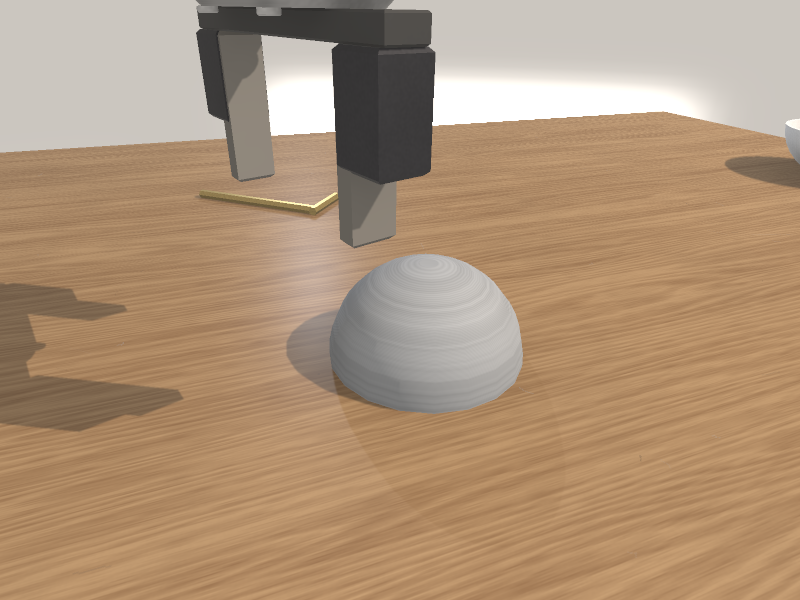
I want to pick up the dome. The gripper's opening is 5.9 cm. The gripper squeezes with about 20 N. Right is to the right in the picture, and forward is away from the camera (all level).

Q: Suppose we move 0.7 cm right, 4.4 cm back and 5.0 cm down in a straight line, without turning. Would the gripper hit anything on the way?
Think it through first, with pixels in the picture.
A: Path of the gripper's tip: (302, 204) to (316, 452)
Height above the table: 5.8 cm to 0.8 cm
Nothing is in the way.
Answer: No
